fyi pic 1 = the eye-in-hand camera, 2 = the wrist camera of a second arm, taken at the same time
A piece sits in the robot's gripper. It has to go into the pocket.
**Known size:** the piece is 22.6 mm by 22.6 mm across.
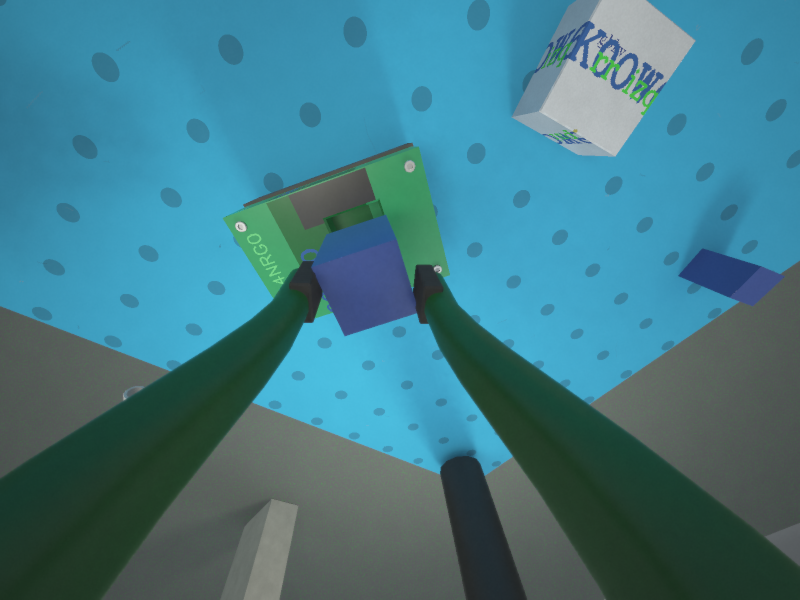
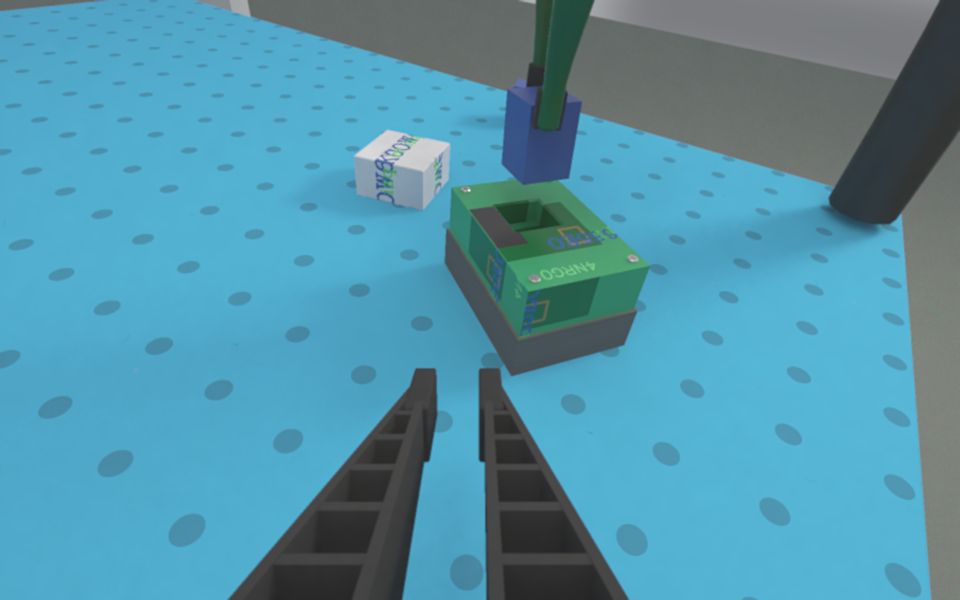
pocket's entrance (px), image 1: (361, 236)
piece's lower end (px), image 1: (366, 253)
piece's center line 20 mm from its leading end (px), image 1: (367, 273)
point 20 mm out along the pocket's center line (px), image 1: (359, 251)
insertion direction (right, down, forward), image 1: [-0.08, -0.47, 0.88]
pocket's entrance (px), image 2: (528, 214)
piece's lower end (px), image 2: (534, 171)
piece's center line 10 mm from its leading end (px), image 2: (537, 149)
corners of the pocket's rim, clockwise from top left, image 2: (495, 205), (538, 199), (562, 224), (516, 231)
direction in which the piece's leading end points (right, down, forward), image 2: [-0.05, 0.78, 0.63]
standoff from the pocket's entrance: 20.8 mm
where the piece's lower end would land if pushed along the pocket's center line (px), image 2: (527, 211)
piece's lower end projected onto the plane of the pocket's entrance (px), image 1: (367, 236)
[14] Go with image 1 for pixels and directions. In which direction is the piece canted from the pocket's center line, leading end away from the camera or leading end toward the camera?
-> away
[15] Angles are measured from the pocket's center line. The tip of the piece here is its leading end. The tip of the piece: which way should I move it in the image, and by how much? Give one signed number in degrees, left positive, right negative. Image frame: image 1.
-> -2°
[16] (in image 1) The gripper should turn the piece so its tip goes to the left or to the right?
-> So the tip goes to the right.
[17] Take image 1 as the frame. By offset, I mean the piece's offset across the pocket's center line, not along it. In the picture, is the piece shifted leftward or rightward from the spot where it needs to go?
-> It's shifted rightward.
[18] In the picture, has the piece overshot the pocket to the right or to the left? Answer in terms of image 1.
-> It has overshot to the right.
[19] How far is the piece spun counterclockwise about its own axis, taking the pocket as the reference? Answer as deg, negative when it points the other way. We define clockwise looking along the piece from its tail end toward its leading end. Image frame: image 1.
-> -1
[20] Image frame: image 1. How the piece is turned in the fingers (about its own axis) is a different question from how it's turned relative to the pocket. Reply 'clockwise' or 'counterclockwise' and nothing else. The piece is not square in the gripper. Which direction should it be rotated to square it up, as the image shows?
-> clockwise
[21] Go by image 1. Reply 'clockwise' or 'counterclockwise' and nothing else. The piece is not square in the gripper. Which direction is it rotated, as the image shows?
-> counterclockwise
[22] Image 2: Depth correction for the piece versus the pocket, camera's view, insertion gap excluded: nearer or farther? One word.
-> nearer
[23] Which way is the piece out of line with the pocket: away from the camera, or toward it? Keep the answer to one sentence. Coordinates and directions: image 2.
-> It is out of line away from the camera.
